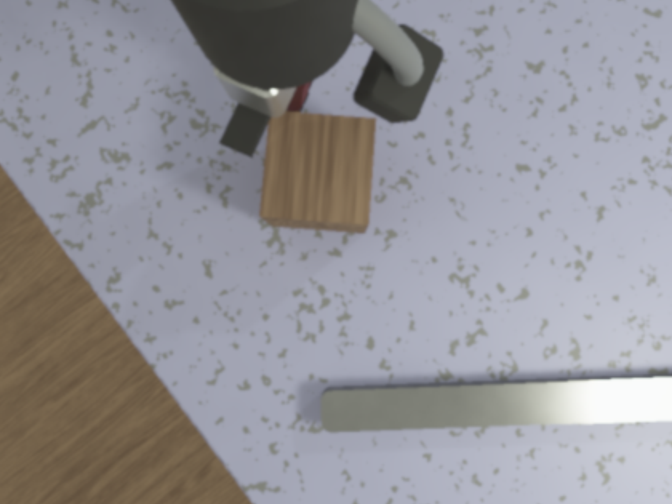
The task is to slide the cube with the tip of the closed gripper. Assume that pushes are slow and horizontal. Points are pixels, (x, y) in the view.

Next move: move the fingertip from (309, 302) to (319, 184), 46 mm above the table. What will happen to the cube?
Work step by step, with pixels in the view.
In the view, it goes mostly up.
The center of mass is at (320, 176). Projected to the push's height, it's at (319, 171).
The push's line passes through the center of mass.
Pushing up, through the center of mass, slides it with almost no turn.
Answer: It slides along with almost no turn.
